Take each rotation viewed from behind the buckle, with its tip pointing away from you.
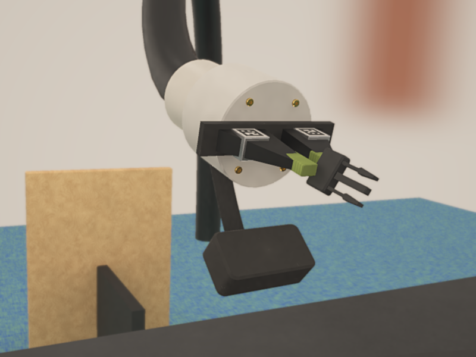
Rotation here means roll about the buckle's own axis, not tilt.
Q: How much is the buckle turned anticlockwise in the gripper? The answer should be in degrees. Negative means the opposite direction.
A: 27
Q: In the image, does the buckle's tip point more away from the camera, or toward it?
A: Toward
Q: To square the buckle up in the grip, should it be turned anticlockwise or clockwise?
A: Clockwise
